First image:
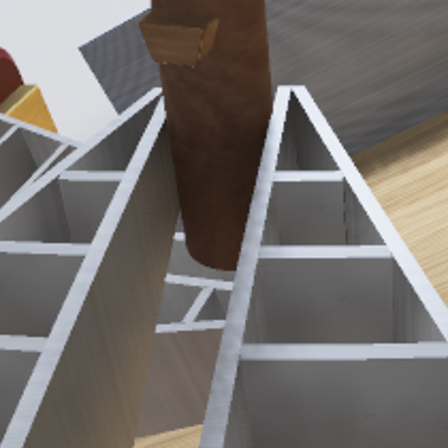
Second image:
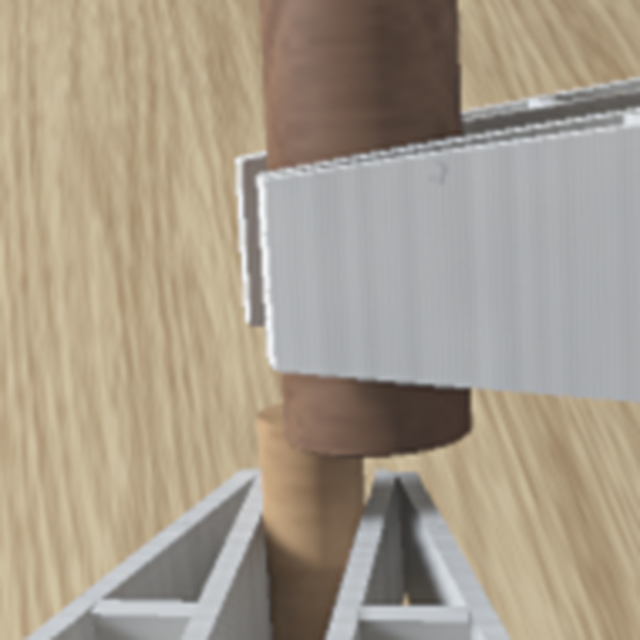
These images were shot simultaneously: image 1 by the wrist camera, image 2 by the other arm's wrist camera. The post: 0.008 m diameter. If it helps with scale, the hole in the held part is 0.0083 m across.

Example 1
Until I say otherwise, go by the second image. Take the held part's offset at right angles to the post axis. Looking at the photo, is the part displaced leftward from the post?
No

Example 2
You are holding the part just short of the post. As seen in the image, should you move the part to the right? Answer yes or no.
No

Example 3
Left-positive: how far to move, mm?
5.0 mm

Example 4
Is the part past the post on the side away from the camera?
No

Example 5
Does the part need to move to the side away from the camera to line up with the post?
Yes

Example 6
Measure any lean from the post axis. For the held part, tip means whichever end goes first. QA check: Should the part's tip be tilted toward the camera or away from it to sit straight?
The tip should be tilted 2° away from the camera.

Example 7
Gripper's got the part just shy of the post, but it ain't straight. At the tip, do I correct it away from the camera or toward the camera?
Away

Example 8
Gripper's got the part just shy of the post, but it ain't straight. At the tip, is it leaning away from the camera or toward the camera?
Toward
